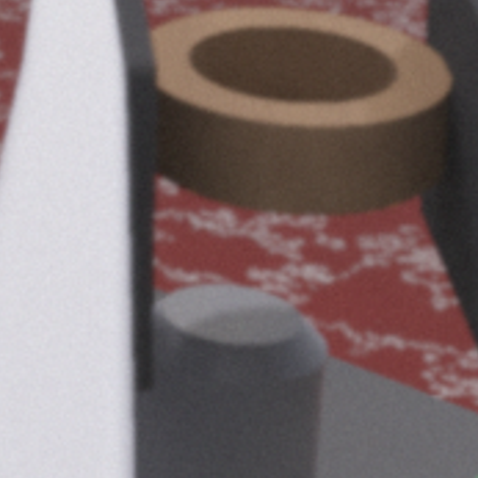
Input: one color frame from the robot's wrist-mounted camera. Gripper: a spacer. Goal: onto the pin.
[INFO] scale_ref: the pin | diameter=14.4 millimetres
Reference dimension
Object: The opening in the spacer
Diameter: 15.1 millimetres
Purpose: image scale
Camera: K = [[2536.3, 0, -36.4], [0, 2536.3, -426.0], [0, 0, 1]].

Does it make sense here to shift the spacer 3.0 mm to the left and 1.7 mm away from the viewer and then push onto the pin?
Not yet. Swing the spacer's top 3.4° away from the viewer, pivoting on its leading end. Then make that move, and guide it straight on.
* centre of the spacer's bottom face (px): (287, 150)
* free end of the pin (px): (232, 313)
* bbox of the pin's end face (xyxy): [162, 284, 302, 344]
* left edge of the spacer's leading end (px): (133, 137)
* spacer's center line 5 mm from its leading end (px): (291, 85)
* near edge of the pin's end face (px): (229, 342)
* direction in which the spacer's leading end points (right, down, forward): [-0.03, 0.98, 0.18]
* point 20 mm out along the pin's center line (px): (254, 52)
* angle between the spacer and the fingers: 89.9°
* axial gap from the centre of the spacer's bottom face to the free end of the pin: 13.5 mm
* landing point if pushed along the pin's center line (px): (272, 327)
